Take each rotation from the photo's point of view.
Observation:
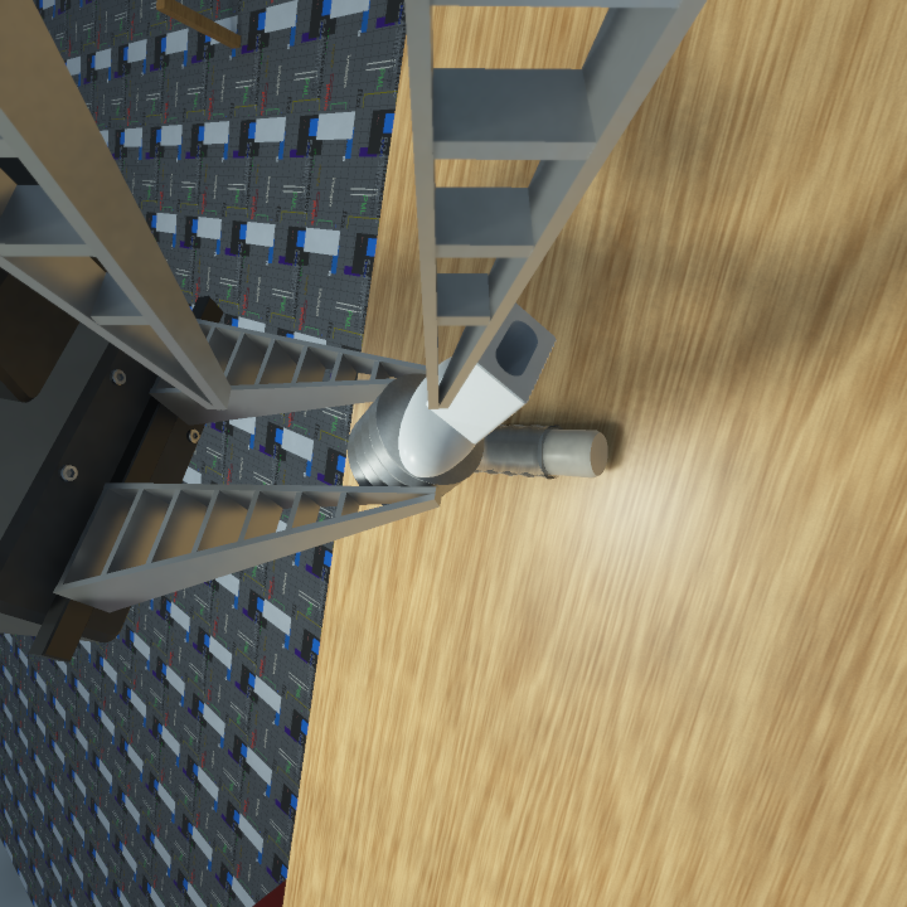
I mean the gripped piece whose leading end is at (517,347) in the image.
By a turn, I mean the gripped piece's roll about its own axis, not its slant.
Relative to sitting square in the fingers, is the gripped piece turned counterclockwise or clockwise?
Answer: Clockwise
